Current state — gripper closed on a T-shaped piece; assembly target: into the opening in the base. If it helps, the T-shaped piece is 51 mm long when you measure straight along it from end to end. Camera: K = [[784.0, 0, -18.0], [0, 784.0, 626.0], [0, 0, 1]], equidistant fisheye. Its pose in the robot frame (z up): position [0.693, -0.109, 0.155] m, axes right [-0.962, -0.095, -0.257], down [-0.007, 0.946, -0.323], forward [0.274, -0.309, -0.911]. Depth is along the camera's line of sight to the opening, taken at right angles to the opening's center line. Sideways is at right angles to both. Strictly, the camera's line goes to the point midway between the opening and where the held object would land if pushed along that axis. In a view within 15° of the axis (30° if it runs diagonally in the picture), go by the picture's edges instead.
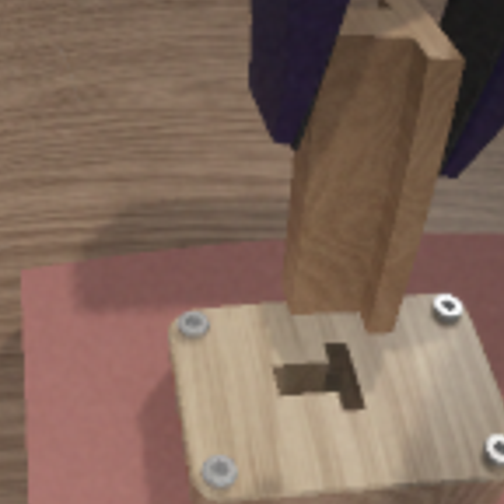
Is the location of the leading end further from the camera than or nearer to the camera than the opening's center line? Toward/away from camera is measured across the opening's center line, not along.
nearer
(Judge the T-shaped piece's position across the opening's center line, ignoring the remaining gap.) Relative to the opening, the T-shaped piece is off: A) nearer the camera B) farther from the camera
A
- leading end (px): (333, 296)
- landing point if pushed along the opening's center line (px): (317, 395)
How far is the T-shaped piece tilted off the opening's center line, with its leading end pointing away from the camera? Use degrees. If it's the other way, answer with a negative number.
0
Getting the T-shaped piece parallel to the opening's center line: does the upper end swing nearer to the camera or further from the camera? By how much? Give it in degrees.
0°
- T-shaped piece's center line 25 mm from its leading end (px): (353, 181)
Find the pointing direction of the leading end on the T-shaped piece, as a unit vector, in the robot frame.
[0.03, -0.02, -1.00]
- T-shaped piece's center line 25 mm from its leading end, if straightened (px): (348, 179)
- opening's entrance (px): (316, 377)
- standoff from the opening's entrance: 28.1 mm
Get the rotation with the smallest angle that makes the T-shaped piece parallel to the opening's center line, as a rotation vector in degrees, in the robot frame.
[1, 2, 0]
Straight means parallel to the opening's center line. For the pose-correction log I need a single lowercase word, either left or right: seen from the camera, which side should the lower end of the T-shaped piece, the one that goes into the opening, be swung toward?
right
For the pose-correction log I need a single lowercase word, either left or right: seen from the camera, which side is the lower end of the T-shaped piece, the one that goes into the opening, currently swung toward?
left
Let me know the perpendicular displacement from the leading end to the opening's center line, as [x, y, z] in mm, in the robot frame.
[-0.3, -4.2, 0.0]
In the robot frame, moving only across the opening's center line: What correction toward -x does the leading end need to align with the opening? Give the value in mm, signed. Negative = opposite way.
0.3
